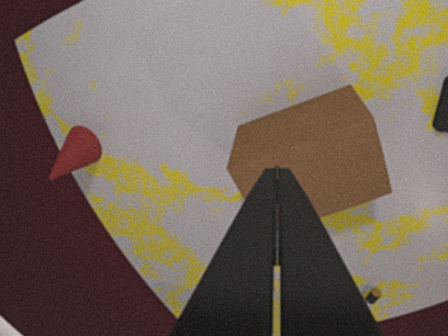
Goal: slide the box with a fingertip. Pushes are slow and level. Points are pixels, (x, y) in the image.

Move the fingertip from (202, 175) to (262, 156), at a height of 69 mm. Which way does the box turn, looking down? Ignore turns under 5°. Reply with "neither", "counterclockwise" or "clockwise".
clockwise
